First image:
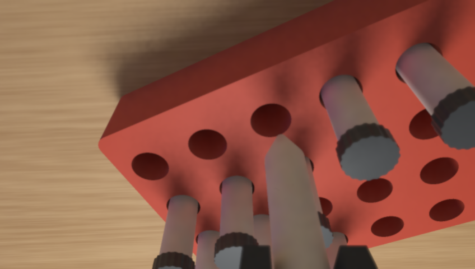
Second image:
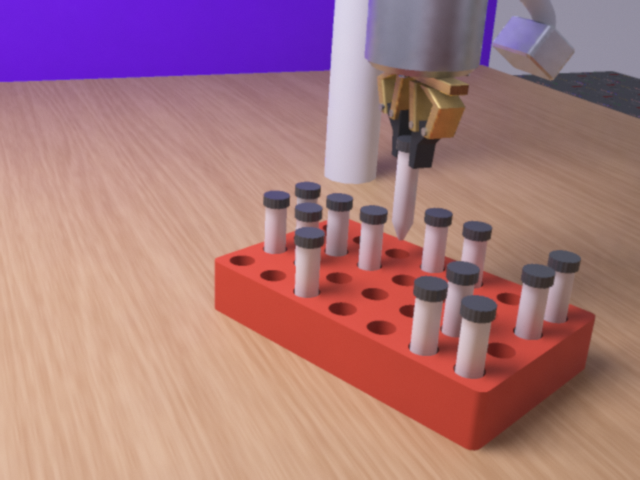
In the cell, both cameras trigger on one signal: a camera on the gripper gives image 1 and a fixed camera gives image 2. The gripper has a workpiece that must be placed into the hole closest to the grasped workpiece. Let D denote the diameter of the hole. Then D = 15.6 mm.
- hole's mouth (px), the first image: [270, 120]
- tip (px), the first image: [281, 138]
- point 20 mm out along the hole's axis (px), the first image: [275, 154]
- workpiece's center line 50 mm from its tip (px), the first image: [300, 262]
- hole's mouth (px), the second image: [397, 253]
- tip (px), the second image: [400, 239]
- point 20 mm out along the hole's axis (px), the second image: [400, 224]
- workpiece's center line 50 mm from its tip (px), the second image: [408, 162]
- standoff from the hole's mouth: 10.7 mm
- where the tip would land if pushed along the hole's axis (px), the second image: [399, 255]
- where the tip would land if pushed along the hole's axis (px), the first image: [278, 120]
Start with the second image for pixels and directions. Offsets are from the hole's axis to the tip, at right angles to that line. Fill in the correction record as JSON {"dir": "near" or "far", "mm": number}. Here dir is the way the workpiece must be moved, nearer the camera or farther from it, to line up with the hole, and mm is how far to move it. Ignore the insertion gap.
{"dir": "far", "mm": 2.5}
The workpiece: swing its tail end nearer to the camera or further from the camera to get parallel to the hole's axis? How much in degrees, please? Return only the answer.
0.0°
